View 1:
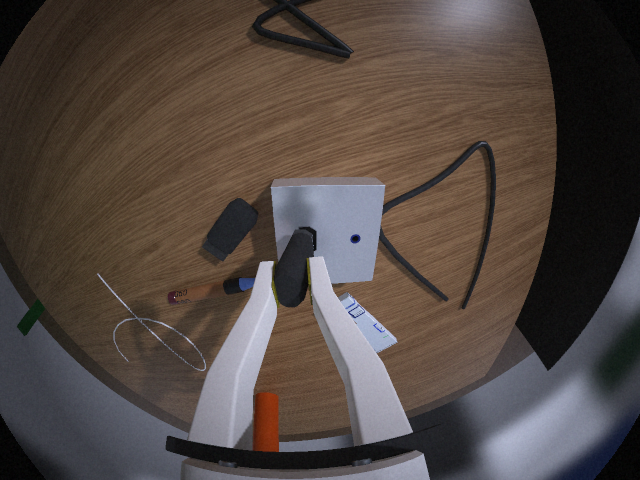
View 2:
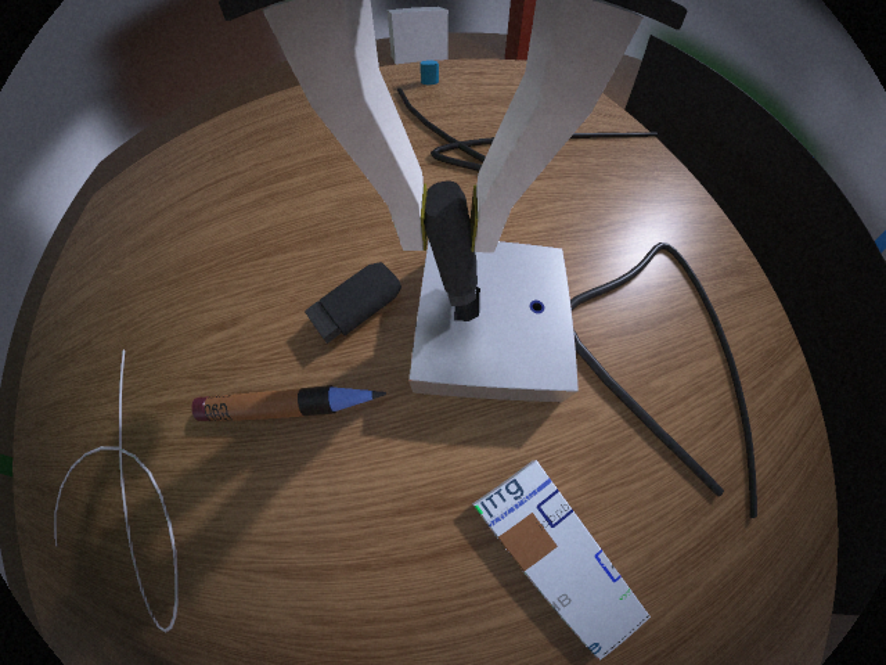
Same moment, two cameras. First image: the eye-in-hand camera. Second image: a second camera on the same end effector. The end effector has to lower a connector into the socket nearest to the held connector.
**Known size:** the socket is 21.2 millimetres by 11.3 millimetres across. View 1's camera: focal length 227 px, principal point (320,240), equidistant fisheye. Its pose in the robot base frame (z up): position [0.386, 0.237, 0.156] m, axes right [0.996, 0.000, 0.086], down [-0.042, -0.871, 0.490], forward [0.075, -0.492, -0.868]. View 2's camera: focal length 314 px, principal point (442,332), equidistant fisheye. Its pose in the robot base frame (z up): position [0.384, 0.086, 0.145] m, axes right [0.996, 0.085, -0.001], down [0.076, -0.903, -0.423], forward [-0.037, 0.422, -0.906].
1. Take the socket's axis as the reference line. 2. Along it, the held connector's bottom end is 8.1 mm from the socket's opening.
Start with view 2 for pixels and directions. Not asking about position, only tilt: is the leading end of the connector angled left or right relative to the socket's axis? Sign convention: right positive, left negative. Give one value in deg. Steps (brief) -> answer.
Leading end at (463,286)
30 mm back along its center line: (452,238)
If it were straight, that would be at (468,241)
The difference has a component of 16.2 px left
At about 2.74 px/mm, that's 16.2 / 2.74 = 5.9 mm
Its back end leans asin(5.9 / 30) = 11° that way, so its leading end points right
So: 11

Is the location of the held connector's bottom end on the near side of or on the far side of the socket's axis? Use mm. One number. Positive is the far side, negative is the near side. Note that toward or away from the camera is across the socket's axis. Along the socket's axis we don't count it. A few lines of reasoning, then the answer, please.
View 2: leading end at (463,286), socket at (467,300)
View 1: leading end at (304,243), socket at (308,240)
Let g be the gap along the axis, d the offset away from view 2's camera, and s the offset to the right in view 2
s ≈ -2.4 mm
In view 2 it looks 6.2 mm out along the axis: 0.52 g + 0.86 d + 0.01 s = 6.2
In view 1 it looks 1.8 mm out along the axis: 0.49 g - 0.87 d + 0.08 s = 1.8
Solving: g = 8.2 mm, d = 2.3 mm
So: 2.3

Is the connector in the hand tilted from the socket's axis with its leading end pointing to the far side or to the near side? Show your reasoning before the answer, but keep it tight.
Leading end at (463,286)
30 mm back along its center line: (452,238)
If it were straight, that would be at (468,241)
The difference has a component of 2.5 px to the far side
At about 2.01 px/mm, that's 2.5 / 2.01 = 1.2 mm
Its back end leans asin(1.2 / 30) = 2° that way, so its leading end points to the near side
So: Near side
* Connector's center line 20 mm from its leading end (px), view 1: (299,259)
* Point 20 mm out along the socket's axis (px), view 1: (309,257)
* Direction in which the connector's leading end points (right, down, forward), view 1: [0.11, -0.44, 0.89]
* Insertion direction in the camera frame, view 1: [-0.09, -0.49, 0.87]
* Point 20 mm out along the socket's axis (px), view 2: (470,275)
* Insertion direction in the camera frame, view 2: [0.00, 0.42, 0.91]
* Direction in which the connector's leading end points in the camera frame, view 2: [0.19, 0.48, 0.86]
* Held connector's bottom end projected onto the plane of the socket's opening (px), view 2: (462,296)
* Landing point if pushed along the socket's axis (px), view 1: (304,237)

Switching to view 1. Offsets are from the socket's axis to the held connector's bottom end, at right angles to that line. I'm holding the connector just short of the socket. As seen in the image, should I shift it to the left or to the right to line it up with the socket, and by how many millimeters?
To the right, 2.2 mm

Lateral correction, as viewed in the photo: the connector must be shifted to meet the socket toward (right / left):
Right
